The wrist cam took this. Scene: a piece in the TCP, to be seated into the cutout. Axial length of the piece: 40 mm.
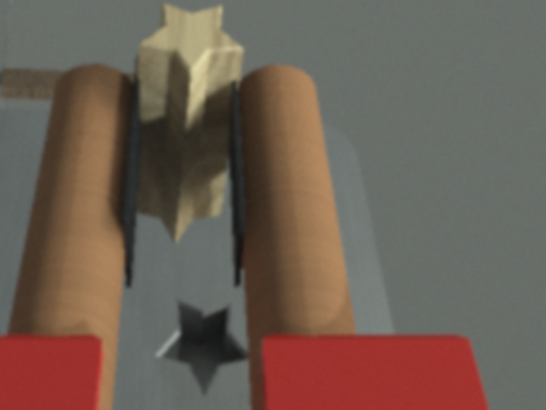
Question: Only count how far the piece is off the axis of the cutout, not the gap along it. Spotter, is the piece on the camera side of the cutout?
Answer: No

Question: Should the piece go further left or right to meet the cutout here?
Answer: right
